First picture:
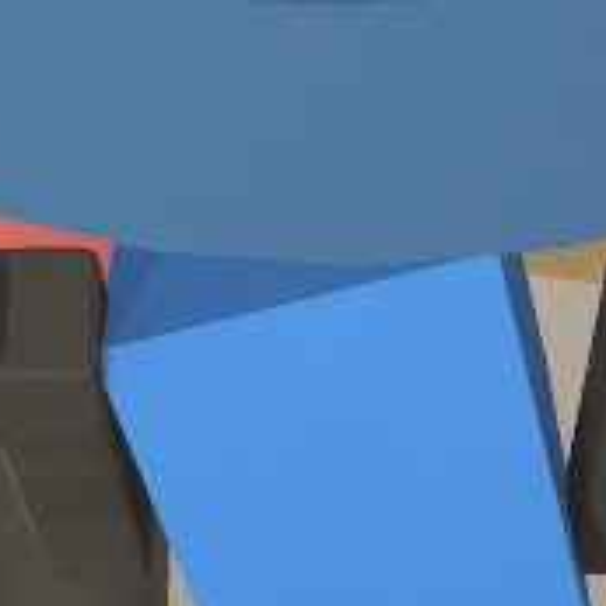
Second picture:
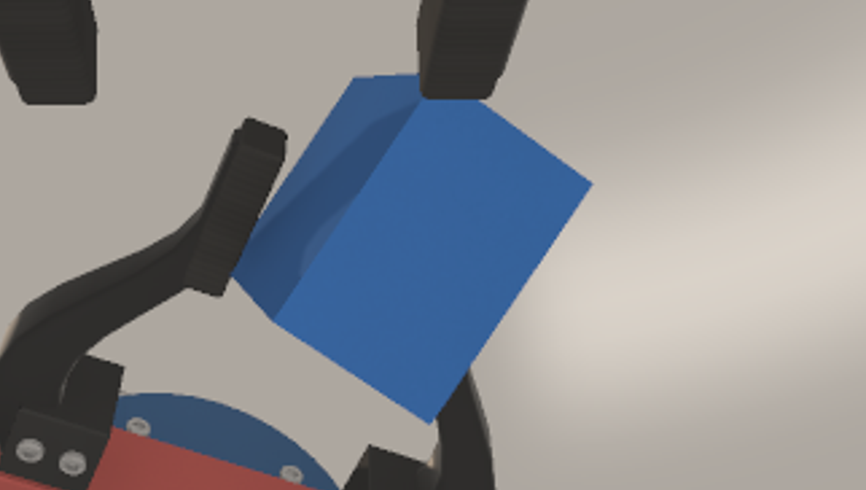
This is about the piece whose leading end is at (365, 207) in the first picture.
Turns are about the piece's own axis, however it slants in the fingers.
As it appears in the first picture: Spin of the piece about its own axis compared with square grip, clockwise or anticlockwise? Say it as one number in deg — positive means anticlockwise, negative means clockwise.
15

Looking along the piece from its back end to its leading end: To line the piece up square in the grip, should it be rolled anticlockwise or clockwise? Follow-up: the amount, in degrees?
15 degrees clockwise

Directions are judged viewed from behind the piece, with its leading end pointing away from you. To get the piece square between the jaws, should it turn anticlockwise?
no

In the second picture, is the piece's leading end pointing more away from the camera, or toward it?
toward
